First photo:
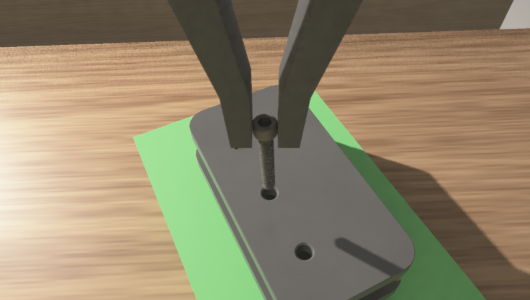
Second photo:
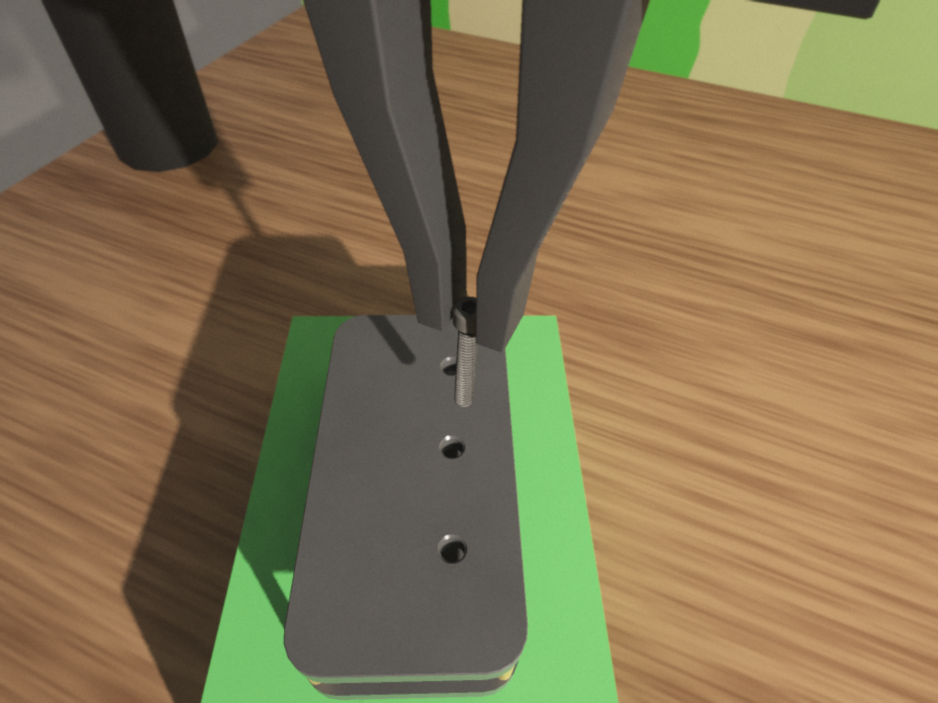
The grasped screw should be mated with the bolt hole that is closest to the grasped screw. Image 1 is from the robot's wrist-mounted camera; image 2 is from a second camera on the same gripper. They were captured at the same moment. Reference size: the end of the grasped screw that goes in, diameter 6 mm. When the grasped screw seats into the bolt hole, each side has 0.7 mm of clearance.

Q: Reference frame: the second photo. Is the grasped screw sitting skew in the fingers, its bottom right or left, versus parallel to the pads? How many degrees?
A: left, 2°
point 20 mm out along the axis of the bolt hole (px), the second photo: [452, 414]
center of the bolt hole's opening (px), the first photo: [269, 192]
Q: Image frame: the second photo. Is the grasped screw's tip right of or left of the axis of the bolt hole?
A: right
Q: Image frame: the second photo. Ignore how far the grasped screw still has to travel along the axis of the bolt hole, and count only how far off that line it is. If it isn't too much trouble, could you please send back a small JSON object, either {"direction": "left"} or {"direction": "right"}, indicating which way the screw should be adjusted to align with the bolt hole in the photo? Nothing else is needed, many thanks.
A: {"direction": "left"}
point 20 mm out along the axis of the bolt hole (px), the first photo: [269, 168]
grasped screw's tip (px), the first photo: [268, 184]
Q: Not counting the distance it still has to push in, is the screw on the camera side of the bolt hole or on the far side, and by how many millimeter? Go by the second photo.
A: On the far side, 7 mm.
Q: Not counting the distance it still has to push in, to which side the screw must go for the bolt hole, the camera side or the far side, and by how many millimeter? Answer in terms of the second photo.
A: To the camera side, 7 mm.
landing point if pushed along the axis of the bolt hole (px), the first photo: [269, 206]
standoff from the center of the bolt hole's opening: 0.018 m
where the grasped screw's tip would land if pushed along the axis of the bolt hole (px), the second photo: [462, 430]
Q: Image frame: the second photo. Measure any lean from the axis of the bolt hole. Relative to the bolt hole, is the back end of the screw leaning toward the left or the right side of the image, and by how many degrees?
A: Toward the right side, 2 degrees
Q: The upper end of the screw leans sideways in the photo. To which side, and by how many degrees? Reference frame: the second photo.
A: Right, 2°
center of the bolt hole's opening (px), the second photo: [452, 447]
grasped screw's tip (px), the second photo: [463, 399]
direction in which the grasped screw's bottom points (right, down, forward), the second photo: [-0.06, 0.66, 0.75]
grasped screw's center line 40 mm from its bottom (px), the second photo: [470, 312]
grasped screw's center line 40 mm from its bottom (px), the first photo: [264, 126]
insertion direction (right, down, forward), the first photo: [0.02, 0.62, 0.78]
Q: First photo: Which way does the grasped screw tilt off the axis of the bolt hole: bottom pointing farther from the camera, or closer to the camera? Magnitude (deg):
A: farther, 2°
